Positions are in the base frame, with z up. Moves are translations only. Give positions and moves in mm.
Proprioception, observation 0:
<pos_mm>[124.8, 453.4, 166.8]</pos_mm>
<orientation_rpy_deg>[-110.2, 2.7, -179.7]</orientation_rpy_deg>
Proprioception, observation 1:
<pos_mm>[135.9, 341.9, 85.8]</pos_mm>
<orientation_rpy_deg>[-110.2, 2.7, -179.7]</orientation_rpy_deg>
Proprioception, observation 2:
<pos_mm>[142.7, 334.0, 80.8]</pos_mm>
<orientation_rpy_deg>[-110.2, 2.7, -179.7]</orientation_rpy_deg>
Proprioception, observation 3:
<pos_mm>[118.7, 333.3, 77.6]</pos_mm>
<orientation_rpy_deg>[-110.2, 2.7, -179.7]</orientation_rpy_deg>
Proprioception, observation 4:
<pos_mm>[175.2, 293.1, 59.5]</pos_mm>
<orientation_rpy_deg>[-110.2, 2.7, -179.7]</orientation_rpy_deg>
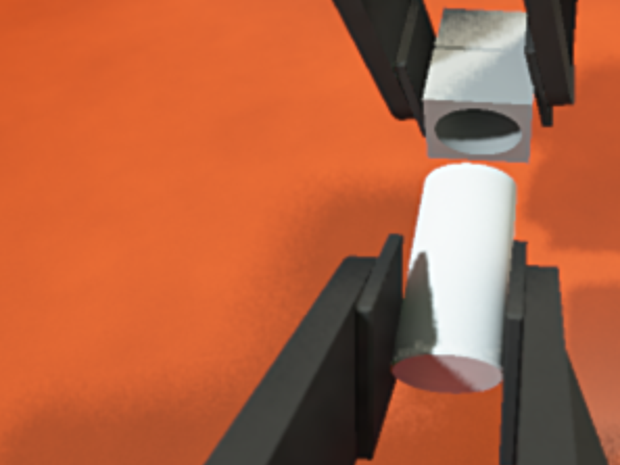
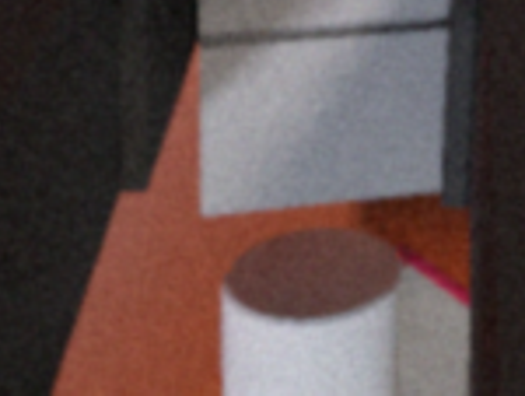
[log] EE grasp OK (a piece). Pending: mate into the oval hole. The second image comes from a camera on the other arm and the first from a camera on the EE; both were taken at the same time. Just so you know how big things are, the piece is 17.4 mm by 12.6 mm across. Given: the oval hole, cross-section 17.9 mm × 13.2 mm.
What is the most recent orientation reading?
[-110.2, 2.7, -179.7]
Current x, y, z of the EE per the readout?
[175.2, 293.1, 59.5]
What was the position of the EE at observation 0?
[124.8, 453.4, 166.8]
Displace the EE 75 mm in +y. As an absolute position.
[175.2, 368.1, 59.5]
